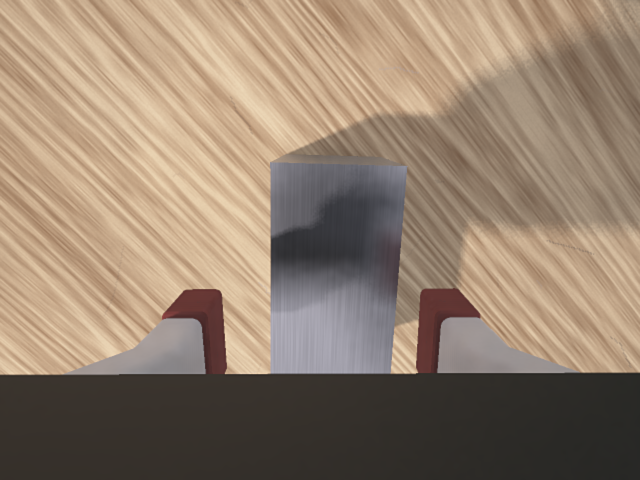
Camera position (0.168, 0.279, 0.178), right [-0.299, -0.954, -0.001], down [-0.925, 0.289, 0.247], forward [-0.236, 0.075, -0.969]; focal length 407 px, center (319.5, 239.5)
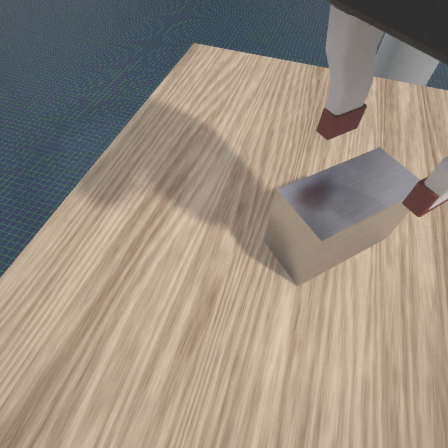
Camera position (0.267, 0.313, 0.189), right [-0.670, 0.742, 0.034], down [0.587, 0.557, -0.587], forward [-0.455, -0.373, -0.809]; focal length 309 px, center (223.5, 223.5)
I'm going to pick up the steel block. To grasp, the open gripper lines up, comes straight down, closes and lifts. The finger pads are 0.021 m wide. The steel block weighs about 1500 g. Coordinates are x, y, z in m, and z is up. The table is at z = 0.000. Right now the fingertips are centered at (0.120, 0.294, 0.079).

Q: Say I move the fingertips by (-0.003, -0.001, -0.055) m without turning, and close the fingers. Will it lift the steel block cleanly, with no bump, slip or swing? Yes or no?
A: Yes

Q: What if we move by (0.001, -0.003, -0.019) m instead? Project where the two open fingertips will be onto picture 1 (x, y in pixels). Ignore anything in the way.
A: (246, 297) and (410, 297)

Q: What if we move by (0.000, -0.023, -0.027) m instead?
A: (311, 273) and (469, 273)

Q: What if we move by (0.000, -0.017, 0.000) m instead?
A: (287, 312) and (482, 312)
